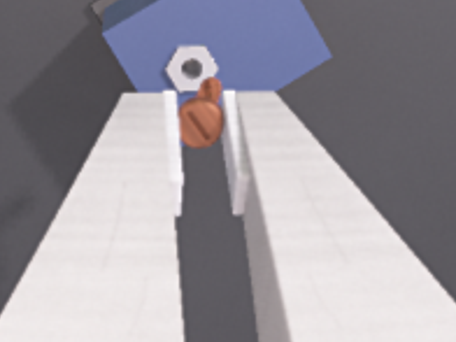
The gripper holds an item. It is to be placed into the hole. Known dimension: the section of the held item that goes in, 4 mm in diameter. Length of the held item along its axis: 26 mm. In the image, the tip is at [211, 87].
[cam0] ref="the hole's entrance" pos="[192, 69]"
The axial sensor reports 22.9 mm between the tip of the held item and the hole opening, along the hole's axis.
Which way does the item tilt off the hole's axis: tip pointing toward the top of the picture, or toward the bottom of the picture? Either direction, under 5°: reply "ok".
ok

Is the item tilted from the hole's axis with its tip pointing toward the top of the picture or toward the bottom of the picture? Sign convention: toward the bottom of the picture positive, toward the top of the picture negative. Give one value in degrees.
+1

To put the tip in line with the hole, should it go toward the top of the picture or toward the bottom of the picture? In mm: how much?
Down, 1.7 mm

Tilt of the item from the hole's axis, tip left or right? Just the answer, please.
Right

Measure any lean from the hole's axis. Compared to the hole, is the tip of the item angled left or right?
Right.

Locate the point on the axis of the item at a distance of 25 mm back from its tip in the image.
[199, 123]

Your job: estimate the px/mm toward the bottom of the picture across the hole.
4.8

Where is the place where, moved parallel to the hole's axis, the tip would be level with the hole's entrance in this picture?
[199, 60]

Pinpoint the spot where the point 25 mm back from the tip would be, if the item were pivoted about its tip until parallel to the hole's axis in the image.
[227, 125]

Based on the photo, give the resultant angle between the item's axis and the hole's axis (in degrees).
10°
